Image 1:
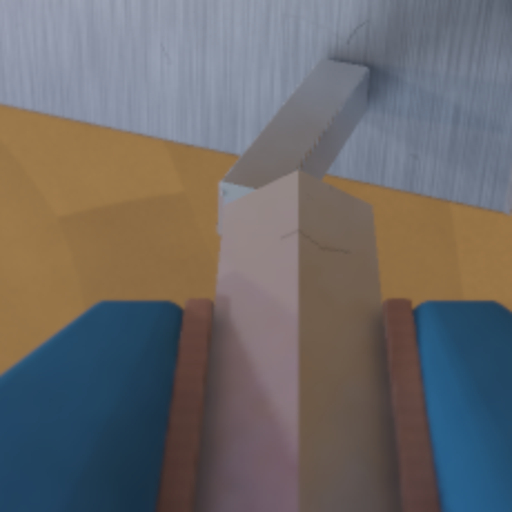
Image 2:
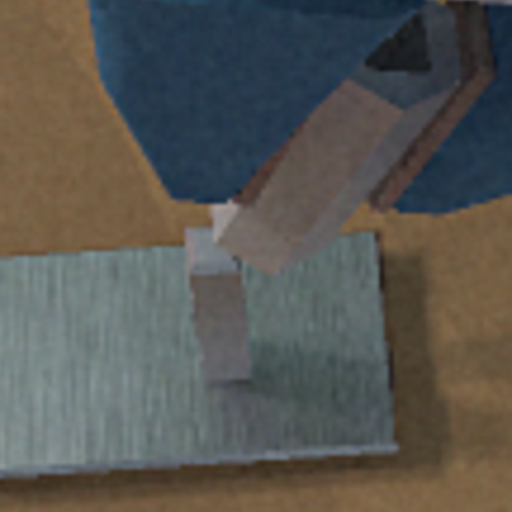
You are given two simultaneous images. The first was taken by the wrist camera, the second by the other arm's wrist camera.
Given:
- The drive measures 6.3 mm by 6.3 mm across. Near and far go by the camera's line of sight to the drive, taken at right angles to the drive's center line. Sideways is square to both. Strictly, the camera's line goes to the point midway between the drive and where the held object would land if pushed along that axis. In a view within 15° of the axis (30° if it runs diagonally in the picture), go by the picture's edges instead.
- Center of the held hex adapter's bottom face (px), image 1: (298, 237)
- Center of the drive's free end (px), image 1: (244, 221)
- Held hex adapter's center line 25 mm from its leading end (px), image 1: (298, 451)
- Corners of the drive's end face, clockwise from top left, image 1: (219, 191), (271, 203), (269, 249), (218, 237)
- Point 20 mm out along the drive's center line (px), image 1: (152, 347)
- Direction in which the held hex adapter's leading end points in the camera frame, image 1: [0.00, -0.53, 0.85]
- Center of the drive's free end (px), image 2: (212, 245)
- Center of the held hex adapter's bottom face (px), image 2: (265, 217)
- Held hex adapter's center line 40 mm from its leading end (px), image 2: (392, 43)
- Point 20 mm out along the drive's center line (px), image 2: (202, 158)
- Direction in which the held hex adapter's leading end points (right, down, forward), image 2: [-0.28, 0.34, 0.90]
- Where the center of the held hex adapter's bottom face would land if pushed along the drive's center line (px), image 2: (266, 229)
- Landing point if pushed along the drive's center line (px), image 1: (308, 221)
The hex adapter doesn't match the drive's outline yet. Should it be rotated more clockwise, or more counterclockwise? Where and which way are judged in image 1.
It should be rotated more clockwise.
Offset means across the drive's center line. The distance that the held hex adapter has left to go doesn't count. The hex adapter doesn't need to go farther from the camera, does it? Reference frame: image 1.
Yes, it does.
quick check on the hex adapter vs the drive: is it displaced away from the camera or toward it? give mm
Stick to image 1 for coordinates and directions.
toward the camera, 4 mm
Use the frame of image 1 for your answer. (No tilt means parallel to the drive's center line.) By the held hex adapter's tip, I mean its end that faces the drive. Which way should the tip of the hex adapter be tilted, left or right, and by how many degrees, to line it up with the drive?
Right, 19 degrees
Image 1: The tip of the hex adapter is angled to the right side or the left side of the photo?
It is angled to the left side.
